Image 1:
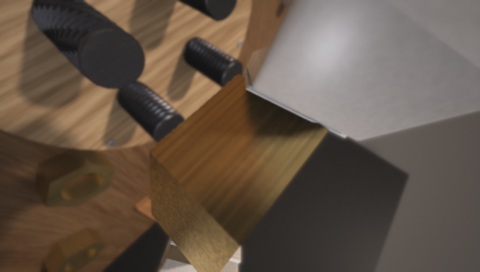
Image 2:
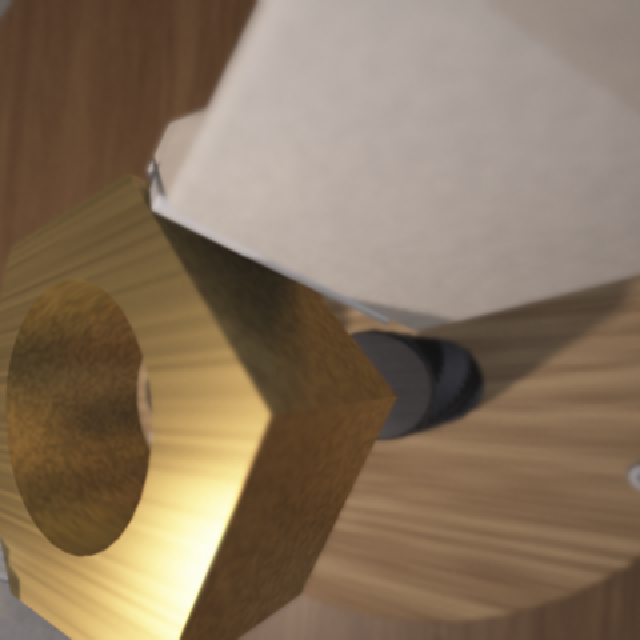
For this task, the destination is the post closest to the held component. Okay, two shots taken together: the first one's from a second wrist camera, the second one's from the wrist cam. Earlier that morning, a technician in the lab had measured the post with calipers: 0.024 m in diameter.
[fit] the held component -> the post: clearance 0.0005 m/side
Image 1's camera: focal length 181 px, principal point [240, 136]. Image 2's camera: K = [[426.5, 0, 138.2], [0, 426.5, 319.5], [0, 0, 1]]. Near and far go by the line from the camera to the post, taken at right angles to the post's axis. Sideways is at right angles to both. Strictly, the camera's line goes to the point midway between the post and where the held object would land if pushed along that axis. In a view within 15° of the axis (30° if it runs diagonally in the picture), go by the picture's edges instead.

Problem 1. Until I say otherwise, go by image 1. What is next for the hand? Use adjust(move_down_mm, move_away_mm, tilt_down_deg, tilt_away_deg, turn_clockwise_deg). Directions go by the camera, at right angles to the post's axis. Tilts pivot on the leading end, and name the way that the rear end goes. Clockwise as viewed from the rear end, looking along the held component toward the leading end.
adjust(-0.3, 0.2, 0, 0, 0)
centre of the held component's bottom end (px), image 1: [215, 148]
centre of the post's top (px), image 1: [116, 62]
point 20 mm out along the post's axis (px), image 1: [146, 88]
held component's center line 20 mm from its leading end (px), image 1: [273, 198]
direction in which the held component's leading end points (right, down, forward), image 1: [-0.75, -0.57, 0.34]
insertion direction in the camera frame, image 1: [-0.74, -0.58, 0.34]
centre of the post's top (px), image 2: [369, 384]
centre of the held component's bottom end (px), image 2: [203, 398]
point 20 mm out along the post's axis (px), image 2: [326, 388]
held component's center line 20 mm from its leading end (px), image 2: [65, 410]
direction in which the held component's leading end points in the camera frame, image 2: [0.75, 0.07, 0.66]
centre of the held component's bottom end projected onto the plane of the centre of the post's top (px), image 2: [371, 385]
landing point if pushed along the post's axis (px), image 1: [115, 62]
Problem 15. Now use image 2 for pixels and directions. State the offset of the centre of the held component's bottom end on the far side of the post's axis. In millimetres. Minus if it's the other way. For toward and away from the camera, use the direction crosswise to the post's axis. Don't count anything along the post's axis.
-0.3
